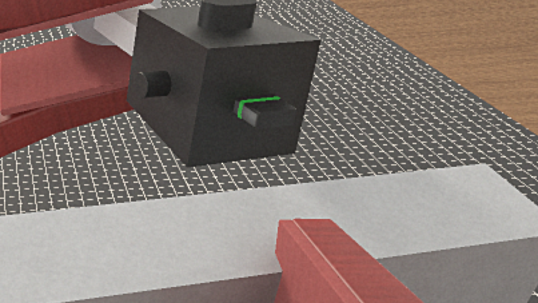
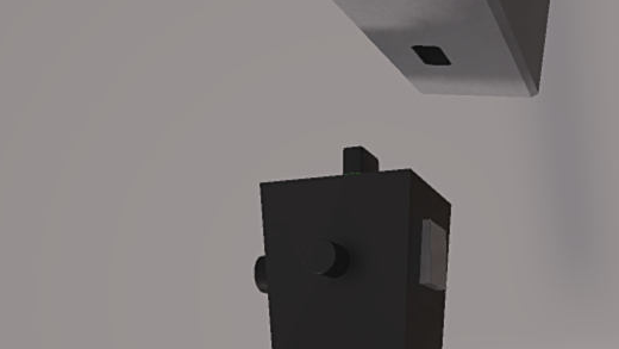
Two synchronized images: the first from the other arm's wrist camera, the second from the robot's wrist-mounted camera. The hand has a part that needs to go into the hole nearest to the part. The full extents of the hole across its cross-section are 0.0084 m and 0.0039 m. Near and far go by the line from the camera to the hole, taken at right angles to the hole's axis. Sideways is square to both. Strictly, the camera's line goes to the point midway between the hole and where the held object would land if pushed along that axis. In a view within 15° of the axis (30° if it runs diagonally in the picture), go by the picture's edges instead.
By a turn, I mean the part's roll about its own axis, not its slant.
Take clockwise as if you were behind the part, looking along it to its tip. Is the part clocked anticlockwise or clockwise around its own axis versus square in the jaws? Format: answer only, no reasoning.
Anticlockwise

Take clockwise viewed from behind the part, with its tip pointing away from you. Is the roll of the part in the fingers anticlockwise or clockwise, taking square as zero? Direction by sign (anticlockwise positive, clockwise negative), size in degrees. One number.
+21

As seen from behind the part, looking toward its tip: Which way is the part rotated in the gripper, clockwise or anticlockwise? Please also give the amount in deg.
Anticlockwise, 21 degrees

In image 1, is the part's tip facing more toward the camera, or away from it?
Toward

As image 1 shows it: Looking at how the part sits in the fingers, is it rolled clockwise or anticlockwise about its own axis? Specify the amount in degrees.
Clockwise, 21 degrees
